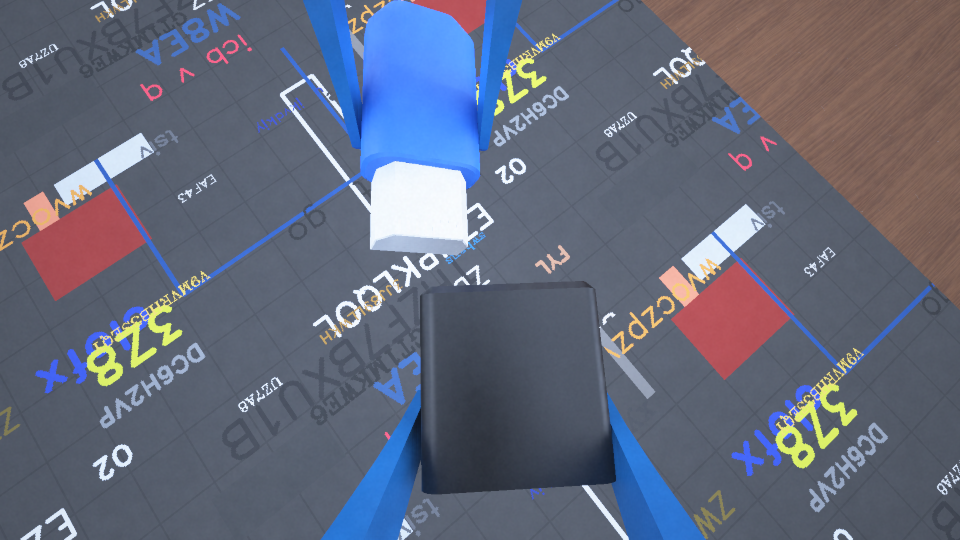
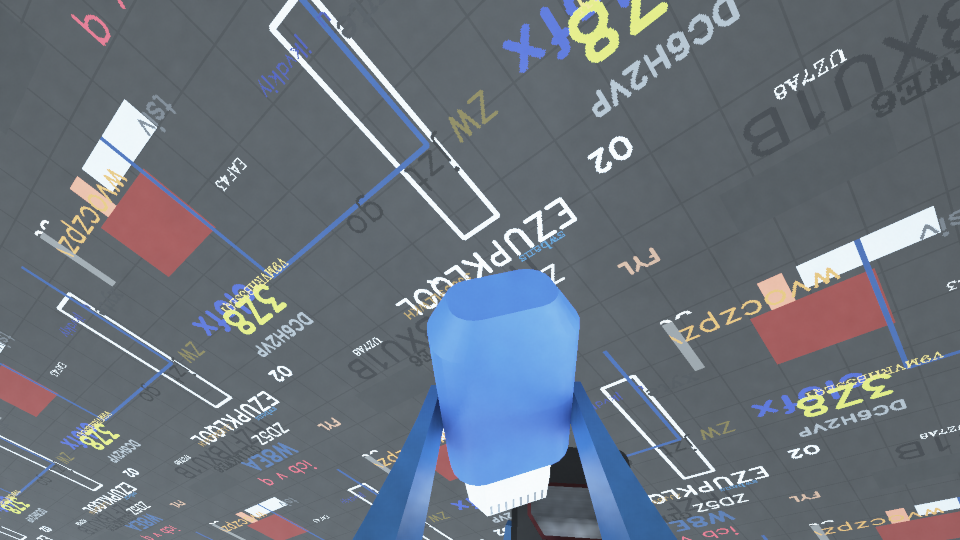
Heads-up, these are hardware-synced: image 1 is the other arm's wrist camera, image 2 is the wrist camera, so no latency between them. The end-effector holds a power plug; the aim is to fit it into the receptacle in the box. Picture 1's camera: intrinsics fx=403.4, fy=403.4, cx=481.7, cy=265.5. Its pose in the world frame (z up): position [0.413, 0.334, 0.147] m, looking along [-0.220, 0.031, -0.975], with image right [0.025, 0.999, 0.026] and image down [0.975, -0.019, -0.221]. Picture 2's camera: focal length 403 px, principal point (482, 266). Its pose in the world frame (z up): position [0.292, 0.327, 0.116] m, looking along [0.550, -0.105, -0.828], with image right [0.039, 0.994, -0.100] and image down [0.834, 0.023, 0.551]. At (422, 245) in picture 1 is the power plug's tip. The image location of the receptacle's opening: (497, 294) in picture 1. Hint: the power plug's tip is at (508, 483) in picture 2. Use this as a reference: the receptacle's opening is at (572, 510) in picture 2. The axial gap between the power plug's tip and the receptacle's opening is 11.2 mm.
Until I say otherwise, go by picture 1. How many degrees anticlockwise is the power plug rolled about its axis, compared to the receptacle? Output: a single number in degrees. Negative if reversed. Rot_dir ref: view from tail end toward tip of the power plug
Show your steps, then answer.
Across its tip, its midline runs from (374, 242) to (466, 248)
Matched to the receptacle, that would run from (374, 247) to (469, 244)
So it's rolled about 21° anticlockwise
=> +21
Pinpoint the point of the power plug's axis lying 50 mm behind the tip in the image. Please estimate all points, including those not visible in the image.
(420, 48)
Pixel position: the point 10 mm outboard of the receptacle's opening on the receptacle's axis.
(495, 248)
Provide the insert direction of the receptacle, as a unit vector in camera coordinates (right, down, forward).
[0.04, 0.97, -0.24]
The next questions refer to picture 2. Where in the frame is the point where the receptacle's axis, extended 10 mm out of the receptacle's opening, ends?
(574, 489)
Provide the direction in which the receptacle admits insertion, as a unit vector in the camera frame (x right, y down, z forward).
[0.06, 0.84, 0.54]
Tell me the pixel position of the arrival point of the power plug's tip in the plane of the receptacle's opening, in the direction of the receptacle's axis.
(509, 507)
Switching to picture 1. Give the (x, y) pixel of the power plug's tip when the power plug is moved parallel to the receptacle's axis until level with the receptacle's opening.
(422, 297)
